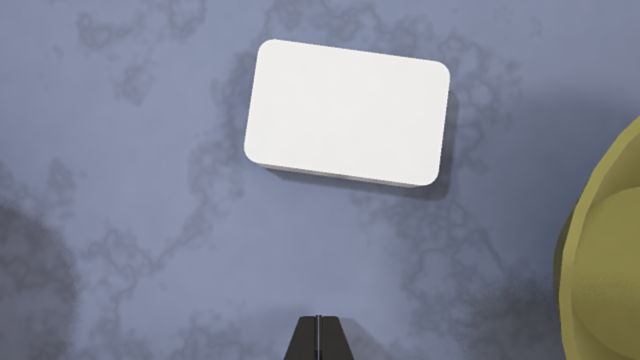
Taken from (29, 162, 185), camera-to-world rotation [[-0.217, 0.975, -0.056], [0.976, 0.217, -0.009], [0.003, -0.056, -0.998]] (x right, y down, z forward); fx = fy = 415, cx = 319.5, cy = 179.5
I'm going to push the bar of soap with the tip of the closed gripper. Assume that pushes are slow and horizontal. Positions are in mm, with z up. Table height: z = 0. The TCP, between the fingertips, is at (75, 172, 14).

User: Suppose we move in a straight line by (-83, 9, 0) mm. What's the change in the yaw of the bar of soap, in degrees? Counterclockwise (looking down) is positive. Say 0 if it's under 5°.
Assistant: 25

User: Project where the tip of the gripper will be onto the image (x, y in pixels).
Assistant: (382, 127)

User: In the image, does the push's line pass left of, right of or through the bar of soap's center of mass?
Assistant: Right of it

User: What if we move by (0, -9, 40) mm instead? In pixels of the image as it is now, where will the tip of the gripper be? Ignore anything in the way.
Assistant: (290, 352)
